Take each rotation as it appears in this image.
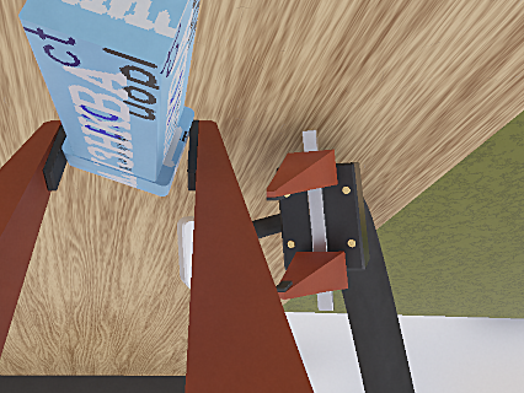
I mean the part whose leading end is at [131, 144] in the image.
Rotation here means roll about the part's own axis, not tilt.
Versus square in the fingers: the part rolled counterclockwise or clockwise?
clockwise

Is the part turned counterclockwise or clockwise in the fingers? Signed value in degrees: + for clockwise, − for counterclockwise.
17
